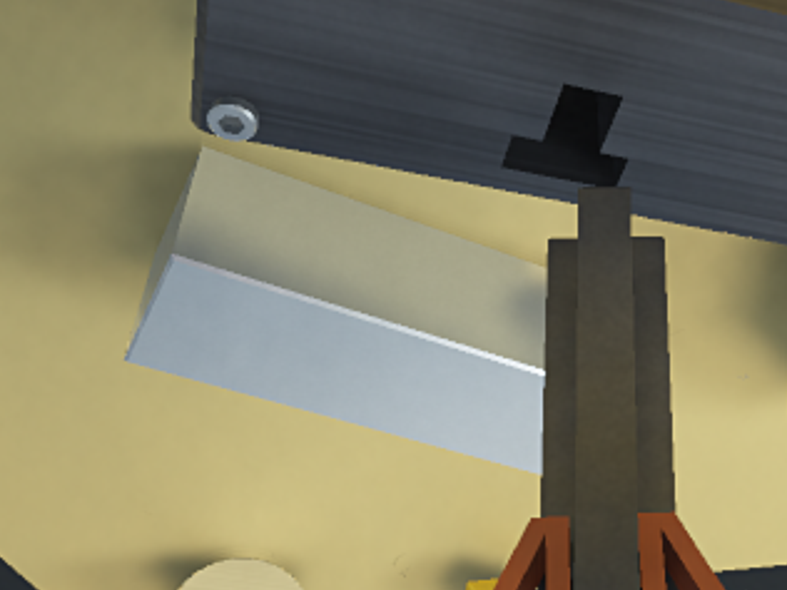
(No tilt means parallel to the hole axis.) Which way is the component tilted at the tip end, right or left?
Right

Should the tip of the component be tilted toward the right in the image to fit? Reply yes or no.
no

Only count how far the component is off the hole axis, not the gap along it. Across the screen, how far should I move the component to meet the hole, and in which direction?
3.2 mm to the left

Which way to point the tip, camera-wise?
Away from the camera.

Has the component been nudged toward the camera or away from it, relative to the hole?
Toward it

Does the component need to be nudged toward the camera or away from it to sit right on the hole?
Away from it

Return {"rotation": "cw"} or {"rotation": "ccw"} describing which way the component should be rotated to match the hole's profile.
{"rotation": "cw"}
